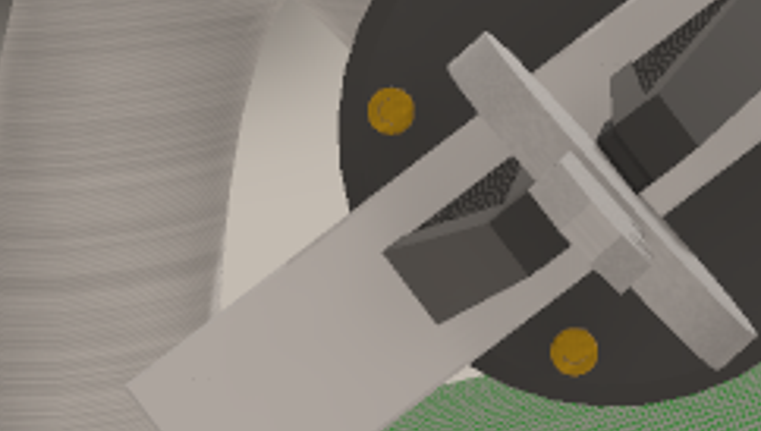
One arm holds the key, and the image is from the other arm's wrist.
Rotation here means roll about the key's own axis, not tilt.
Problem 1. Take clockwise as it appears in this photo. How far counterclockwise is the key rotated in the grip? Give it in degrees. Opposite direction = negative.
4
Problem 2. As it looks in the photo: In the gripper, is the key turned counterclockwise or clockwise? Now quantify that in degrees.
counterclockwise, 4 deg
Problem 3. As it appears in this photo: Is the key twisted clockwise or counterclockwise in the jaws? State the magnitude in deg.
counterclockwise, 4 deg
